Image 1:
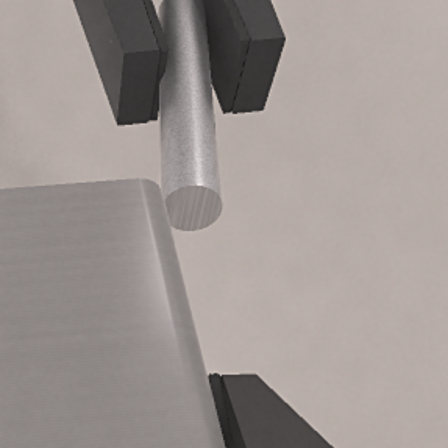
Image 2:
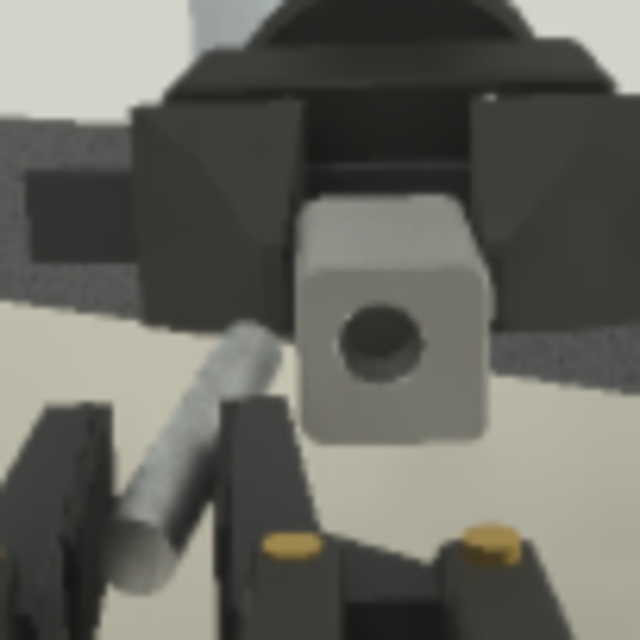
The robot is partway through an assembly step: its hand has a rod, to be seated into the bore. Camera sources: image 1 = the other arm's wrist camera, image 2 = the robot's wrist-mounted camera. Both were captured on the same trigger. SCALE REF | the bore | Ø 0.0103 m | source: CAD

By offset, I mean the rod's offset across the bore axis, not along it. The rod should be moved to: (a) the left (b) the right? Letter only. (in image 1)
a
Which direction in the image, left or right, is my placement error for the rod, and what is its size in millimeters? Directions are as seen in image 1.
Right, 16 mm
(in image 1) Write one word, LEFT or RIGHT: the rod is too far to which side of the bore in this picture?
RIGHT
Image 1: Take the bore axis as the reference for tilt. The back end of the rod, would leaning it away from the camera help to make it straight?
No
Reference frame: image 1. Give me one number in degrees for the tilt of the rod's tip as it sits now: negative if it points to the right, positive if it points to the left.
+9°
